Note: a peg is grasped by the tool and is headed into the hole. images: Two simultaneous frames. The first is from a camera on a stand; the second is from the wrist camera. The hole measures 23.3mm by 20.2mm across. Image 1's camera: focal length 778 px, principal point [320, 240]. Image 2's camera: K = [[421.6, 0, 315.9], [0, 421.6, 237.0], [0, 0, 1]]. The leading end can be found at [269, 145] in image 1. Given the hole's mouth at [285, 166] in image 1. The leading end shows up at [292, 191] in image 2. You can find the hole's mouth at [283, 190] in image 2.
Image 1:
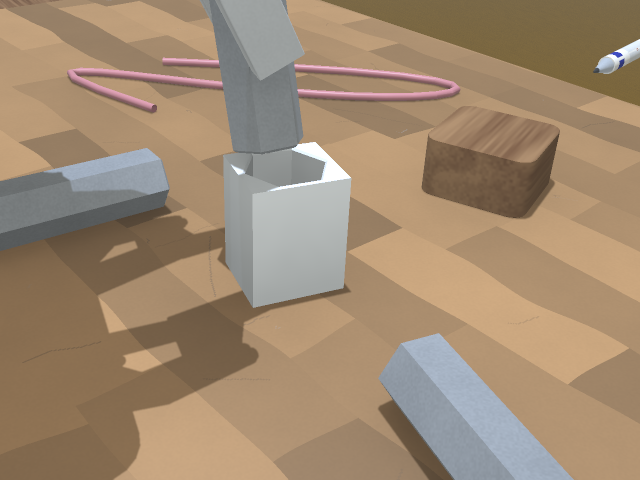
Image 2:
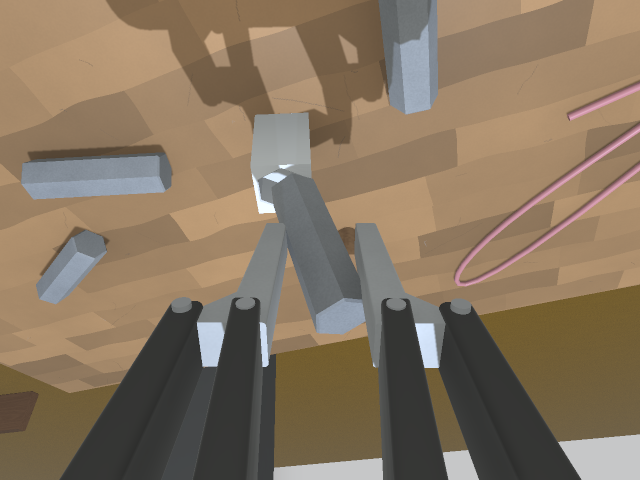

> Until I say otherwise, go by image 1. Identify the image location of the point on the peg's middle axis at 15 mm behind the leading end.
[261, 90]
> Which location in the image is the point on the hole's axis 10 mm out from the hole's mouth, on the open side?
[286, 131]
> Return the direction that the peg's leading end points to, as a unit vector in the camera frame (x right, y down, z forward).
[0.12, 0.94, 0.33]
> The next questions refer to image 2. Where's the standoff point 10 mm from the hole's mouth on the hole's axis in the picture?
[283, 207]
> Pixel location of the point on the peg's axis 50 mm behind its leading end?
[330, 284]
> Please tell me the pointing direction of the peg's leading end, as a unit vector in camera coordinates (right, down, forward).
[-0.28, -0.69, 0.67]
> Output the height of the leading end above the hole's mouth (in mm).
4.6 mm
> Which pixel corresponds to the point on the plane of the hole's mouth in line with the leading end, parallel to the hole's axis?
[292, 183]
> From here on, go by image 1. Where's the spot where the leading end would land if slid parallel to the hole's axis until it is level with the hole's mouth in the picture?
[269, 161]
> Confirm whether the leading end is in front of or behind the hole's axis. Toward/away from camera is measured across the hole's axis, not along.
Behind
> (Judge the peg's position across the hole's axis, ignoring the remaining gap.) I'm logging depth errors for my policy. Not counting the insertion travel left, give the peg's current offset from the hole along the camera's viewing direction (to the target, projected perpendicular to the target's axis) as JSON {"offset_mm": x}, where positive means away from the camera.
{"offset_mm": 2.6}
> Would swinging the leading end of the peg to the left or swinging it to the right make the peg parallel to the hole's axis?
Left
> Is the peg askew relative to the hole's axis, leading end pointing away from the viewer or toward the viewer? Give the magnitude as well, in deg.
Toward, 12 deg
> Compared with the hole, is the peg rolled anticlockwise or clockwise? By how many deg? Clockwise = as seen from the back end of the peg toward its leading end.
Clockwise, 1 deg
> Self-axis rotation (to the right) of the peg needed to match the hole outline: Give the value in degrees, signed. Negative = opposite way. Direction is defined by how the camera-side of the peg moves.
1
